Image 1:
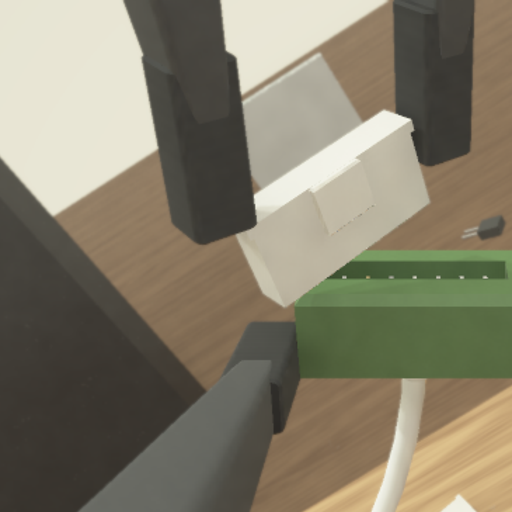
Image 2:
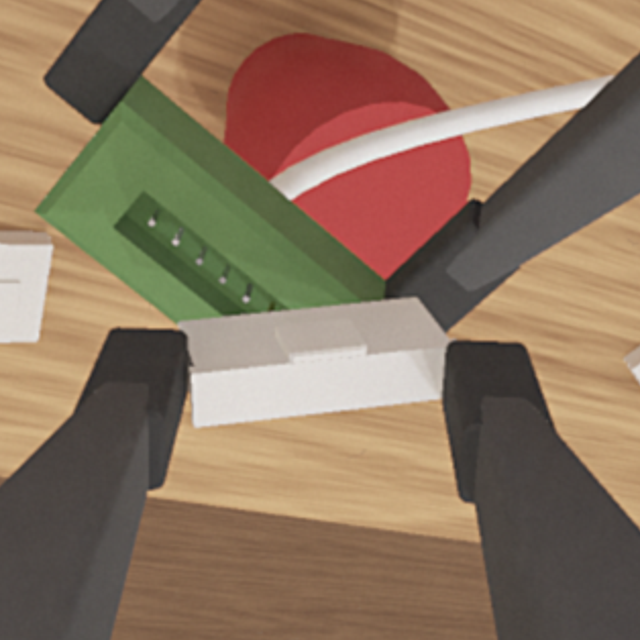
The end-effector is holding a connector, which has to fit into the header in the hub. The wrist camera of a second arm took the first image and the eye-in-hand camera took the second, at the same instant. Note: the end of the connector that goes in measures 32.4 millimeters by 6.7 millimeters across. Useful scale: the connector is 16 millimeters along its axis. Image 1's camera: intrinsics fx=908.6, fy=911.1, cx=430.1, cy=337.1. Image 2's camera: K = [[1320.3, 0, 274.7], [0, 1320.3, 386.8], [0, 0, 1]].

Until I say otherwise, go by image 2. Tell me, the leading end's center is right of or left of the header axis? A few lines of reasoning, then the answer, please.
Leading end at (299, 331), header at (221, 284)
Gap along the axis ≈ 6.3 mm
Pushed straight in, it lands at (302, 312)
Its miss has a component of 86.0 px right
Scale that way ≈ 7.25 px/mm
Offset = 86.0 / 7.25 = 11.9 mm
Answer: Right
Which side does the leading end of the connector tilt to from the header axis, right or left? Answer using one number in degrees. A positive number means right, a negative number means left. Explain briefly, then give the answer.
Leading end at (299, 331)
10 mm back along its center line: (316, 363)
If it were straight, that would be at (292, 363)
The difference has a component of 23.1 px right
At about 7.84 px/mm, that's 23.1 / 7.84 = 2.9 mm
Its tail end leans asin(2.9 / 10) = 17° that way, so its leading end points left
Answer: -17
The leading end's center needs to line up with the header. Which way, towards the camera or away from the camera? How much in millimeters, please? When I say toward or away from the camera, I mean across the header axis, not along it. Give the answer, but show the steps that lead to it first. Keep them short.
Image 2: leading end at (299, 331), header at (221, 284)
Image 1: leading end at (349, 248), header at (414, 269)
Let g be the gap along the axis, d the offset away from image 2's camera, and s the offset to the right in image 2
s ≈ 11.9 mm
In image 2 it looks 2.4 mm out along the axis: 0.41 g + 0.91 d - 0.07 s = 2.4
In image 1 it looks 3.8 mm out along the axis: 0.9 g + 0.4 d - 0.18 s = 3.8
Solving: g = 6.3 mm, d = 0.7 mm
Answer: Towards, 0.7 mm
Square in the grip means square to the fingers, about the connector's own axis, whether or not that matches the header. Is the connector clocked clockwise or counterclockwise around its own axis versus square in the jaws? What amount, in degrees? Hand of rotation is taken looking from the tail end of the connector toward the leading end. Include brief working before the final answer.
Across its leading end, its midline runs from (179, 343) to (415, 319)
Square in the fingers, that would run from (179, 339) to (414, 323)
So it's rolled about 2° counterclockwise
Answer: Counterclockwise, 2 deg
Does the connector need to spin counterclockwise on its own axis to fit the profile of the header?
No
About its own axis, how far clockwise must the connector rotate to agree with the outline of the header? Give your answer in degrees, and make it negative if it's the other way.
41
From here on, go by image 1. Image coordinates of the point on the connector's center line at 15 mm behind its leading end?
(321, 174)
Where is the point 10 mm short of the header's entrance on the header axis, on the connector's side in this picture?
(414, 217)
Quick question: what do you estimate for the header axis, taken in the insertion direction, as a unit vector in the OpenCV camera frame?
[0.00, 0.86, 0.51]
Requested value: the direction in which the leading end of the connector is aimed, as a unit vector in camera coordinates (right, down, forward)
[0.23, 0.72, 0.65]
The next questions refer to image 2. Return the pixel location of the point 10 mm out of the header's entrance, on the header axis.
(211, 314)
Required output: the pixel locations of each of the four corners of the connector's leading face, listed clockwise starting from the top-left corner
(178, 320), (415, 296), (414, 341), (180, 366)
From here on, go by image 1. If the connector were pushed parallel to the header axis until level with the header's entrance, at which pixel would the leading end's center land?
(350, 281)
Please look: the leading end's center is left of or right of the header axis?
Left
